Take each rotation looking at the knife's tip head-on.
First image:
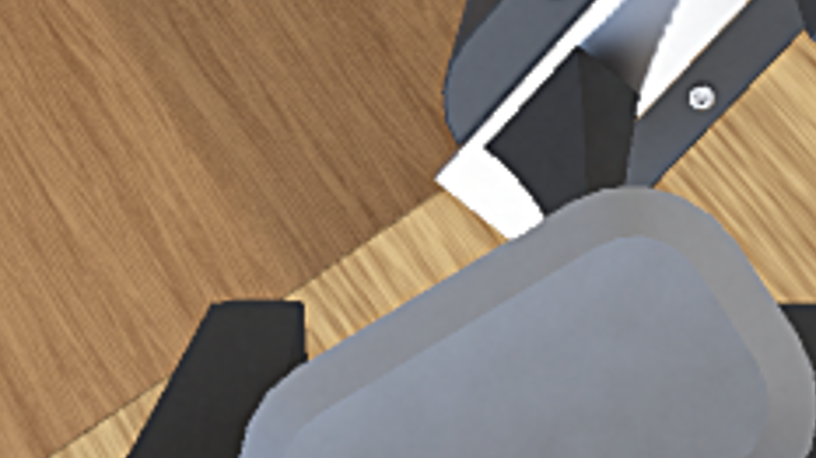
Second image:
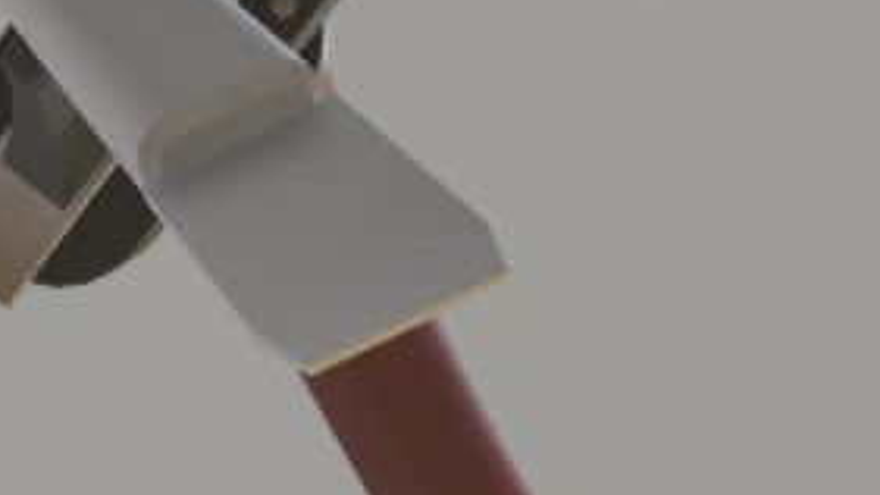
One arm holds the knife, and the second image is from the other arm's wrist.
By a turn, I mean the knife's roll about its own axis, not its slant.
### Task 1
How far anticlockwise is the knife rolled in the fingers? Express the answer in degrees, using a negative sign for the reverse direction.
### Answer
-31

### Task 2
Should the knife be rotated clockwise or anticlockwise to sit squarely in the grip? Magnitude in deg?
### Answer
31 deg anticlockwise
